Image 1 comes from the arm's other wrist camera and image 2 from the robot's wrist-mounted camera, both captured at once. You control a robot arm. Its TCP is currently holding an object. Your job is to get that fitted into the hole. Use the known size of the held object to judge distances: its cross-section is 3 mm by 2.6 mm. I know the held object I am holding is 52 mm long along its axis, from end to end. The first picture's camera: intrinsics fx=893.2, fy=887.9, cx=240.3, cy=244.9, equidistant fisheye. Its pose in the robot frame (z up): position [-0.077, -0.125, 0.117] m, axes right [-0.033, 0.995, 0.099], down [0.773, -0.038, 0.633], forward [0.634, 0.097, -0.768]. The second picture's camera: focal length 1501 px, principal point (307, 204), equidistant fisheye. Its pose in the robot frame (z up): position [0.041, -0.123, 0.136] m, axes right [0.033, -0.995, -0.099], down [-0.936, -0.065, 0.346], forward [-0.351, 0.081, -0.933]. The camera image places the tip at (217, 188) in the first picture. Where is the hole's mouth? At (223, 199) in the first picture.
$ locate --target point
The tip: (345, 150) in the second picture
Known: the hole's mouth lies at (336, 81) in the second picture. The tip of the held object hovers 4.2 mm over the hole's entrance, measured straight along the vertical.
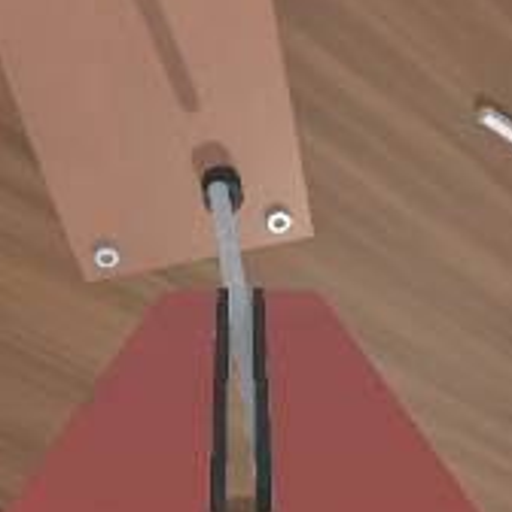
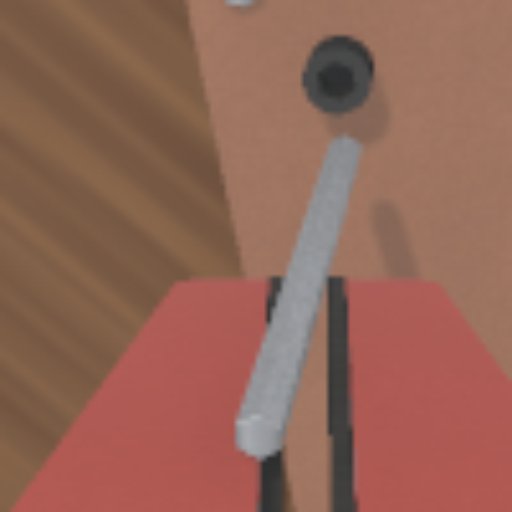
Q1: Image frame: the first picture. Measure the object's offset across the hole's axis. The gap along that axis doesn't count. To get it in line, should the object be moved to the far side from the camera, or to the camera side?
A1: To the far side from the camera, 5.2 mm.
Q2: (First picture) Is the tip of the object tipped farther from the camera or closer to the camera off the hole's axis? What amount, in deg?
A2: 0°
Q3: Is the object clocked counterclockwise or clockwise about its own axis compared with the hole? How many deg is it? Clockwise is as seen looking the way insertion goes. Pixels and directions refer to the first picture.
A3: Hard to tell from this view: probably between 17° clockwise and 20° counterclockwise. A closer look or another angle would help.
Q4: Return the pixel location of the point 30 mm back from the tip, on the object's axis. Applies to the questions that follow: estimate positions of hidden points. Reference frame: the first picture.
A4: (242, 333)
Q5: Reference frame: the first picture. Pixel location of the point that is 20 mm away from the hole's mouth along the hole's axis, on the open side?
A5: (235, 285)
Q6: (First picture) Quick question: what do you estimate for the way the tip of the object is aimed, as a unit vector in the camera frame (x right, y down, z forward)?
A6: [-0.12, -0.63, 0.77]
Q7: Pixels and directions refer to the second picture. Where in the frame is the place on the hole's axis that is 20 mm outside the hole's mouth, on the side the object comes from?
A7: (315, 151)
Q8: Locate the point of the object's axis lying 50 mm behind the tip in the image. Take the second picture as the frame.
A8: (262, 424)
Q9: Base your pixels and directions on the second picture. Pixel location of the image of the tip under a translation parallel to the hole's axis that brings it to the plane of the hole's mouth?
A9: (348, 135)
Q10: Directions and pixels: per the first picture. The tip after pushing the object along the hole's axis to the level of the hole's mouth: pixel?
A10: (215, 172)
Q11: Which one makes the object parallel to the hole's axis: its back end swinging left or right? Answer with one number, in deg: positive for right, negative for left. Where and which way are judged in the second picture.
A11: 1
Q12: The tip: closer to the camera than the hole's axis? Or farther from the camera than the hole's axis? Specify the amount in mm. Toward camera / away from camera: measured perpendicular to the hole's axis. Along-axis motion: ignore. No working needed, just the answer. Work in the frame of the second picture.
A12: Farther, 4.7 mm
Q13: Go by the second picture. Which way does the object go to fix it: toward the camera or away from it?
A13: Toward the camera, 4.7 mm.
